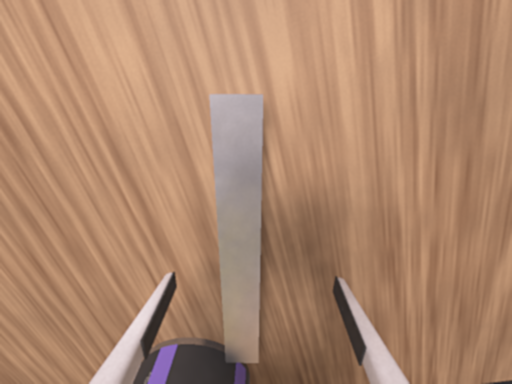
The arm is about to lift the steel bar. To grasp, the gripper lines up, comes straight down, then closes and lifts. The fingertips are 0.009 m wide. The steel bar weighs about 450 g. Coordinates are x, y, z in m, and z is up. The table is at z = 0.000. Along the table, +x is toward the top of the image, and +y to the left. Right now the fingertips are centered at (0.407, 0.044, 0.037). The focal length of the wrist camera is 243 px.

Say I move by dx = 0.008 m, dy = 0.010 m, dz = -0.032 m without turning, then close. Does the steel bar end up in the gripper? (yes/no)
yes

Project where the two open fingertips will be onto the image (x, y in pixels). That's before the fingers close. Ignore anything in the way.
(175, 225) and (301, 228)

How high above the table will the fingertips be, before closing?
0.005 m
